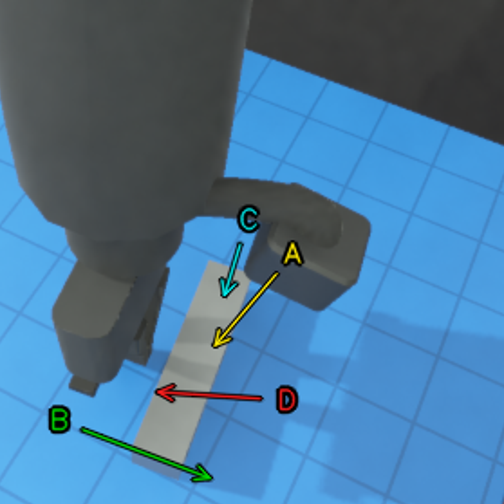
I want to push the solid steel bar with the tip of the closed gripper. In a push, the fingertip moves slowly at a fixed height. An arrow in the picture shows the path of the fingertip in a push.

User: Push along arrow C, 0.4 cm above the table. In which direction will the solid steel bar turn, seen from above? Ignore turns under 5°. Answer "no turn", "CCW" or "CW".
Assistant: no turn
